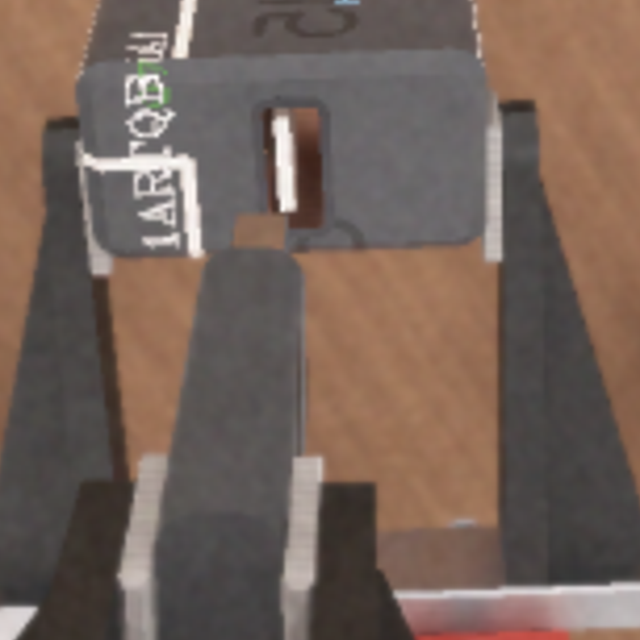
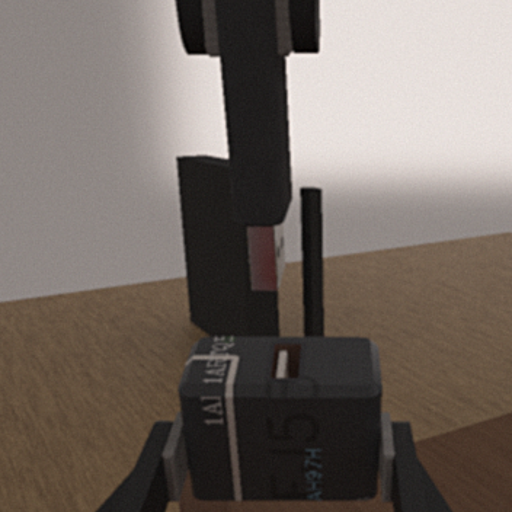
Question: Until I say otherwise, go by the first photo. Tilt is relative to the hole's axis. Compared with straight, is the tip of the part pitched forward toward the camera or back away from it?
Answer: The tip is pitched back away from the camera.
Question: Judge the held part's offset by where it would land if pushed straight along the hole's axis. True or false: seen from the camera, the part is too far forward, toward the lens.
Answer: False
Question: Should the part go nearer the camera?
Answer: Yes
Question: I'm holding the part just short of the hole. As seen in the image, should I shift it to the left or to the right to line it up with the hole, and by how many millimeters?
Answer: To the right, 2.2 mm
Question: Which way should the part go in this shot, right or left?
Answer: It should go right.
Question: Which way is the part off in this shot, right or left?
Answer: It's off to the left.
